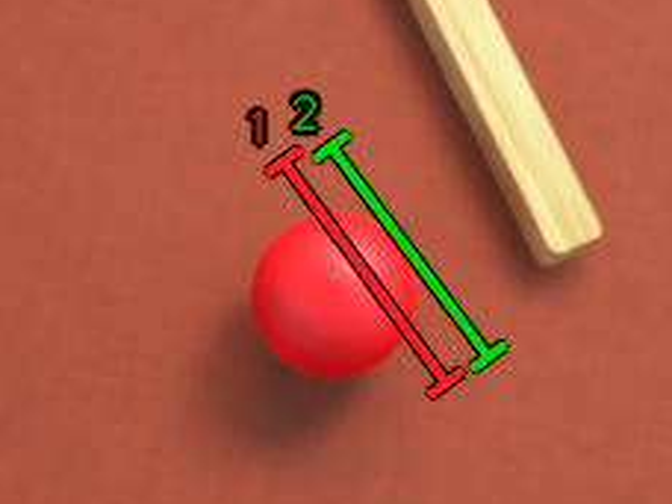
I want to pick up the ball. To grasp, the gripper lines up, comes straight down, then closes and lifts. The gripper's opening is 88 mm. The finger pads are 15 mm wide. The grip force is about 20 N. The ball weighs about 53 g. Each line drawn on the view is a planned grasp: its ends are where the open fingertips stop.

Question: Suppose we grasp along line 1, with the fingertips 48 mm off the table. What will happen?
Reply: It slips out of the fingers as they lift.
